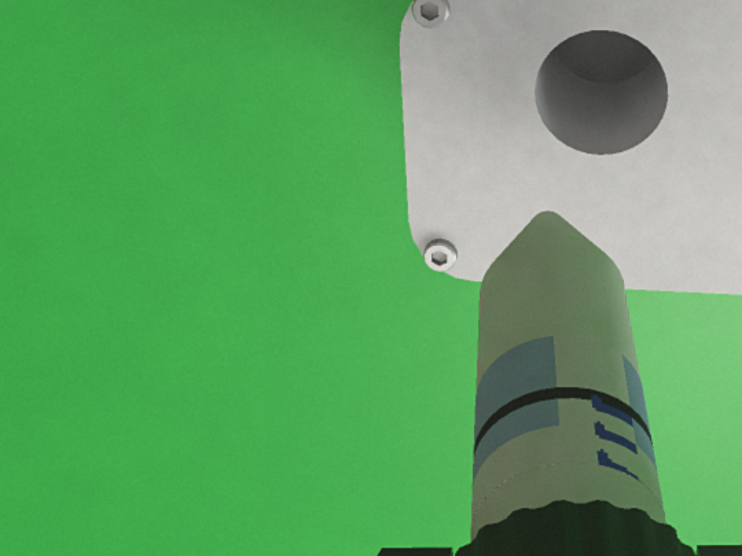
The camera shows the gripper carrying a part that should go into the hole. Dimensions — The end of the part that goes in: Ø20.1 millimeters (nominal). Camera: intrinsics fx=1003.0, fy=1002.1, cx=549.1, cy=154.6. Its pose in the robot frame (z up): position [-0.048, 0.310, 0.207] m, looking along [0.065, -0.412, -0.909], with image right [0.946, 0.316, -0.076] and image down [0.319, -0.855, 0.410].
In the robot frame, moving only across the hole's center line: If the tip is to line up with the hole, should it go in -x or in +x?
+x
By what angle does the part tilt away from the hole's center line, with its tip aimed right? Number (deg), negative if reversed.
-7
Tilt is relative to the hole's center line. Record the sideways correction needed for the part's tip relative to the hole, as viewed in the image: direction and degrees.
Right, 7°
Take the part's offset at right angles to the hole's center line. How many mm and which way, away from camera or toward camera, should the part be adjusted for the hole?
16 mm toward the camera.
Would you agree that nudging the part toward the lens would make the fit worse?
No
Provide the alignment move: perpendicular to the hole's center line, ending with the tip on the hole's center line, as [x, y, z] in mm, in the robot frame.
[2.3, 16.4, 0.0]
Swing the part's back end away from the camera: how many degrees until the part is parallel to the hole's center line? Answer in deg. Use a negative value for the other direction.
-4
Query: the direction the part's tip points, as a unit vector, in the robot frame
[-0.14, 0.05, -0.99]
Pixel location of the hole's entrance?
(601, 94)
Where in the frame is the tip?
(547, 224)
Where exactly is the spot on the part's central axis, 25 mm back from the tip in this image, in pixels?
(554, 328)
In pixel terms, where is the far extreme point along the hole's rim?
(592, 154)
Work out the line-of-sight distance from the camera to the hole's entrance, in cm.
16.4 cm
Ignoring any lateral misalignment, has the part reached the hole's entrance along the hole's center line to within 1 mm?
No
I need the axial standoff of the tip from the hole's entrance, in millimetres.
18 mm
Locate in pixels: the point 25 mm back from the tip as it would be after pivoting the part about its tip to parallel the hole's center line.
(532, 315)
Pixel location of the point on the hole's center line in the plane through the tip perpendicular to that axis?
(597, 137)
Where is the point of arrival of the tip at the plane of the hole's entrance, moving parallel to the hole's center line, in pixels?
(555, 174)
